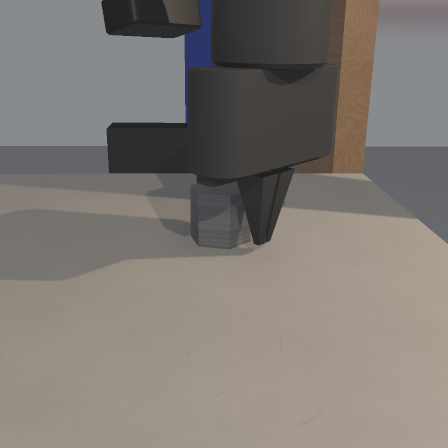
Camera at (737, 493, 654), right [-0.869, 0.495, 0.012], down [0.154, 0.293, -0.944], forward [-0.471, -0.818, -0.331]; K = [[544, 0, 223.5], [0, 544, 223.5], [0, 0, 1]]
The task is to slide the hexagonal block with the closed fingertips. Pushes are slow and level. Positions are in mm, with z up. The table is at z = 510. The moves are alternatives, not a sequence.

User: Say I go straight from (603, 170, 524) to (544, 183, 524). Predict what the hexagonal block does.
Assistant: It slides, and turns counterclockwise by about 60° (seen from above).

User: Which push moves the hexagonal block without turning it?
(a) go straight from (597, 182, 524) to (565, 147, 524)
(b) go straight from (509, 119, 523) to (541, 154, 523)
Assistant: (b)

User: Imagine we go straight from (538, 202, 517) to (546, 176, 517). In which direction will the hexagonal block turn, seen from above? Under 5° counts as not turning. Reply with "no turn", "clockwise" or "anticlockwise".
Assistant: no turn

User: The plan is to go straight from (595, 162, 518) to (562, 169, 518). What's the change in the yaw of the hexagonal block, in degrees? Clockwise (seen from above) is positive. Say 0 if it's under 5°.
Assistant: -30

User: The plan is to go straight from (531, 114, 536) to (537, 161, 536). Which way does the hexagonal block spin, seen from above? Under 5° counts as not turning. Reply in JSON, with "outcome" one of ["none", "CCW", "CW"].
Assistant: {"outcome": "CW"}
